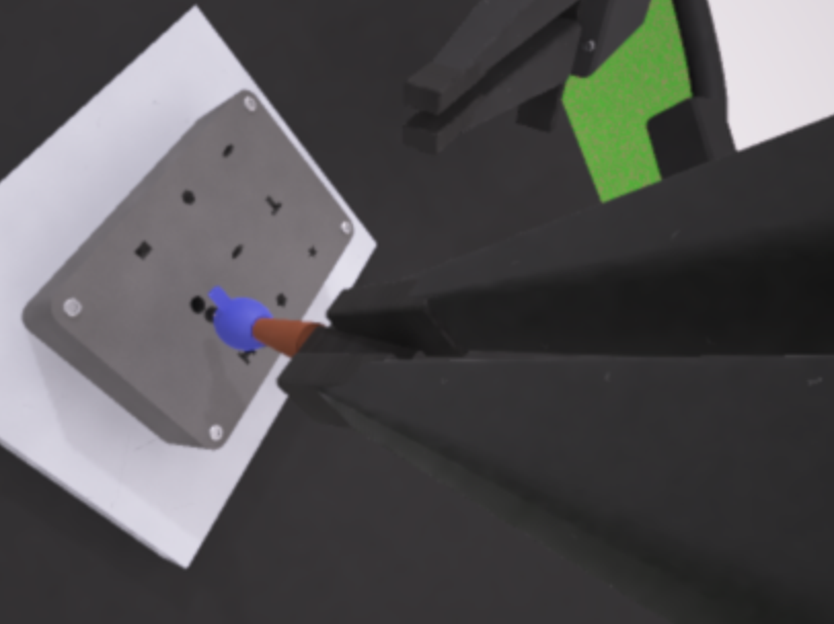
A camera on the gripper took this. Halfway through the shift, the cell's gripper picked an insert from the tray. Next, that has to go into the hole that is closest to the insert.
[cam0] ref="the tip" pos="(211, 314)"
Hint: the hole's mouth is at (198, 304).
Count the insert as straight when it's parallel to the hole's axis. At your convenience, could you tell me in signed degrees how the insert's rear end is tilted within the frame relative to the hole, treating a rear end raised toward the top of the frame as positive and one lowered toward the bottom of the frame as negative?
-13°
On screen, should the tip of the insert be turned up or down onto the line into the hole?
down
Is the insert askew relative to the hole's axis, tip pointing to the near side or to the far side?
Far side
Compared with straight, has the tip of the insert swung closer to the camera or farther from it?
farther
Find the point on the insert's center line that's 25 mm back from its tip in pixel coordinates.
(256, 328)
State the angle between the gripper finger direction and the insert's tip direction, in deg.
12
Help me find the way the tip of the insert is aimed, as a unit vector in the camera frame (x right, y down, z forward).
[-0.59, -0.17, 0.79]
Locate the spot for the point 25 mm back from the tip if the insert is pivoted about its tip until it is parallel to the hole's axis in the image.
(261, 305)
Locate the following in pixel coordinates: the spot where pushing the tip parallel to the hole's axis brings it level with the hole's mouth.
(200, 316)
